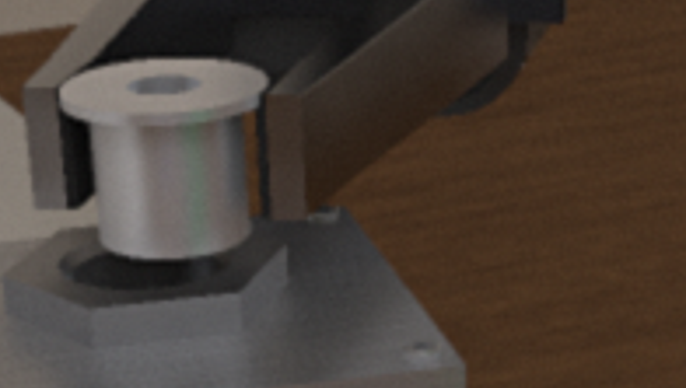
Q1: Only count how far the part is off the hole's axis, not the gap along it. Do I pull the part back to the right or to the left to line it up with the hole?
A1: left
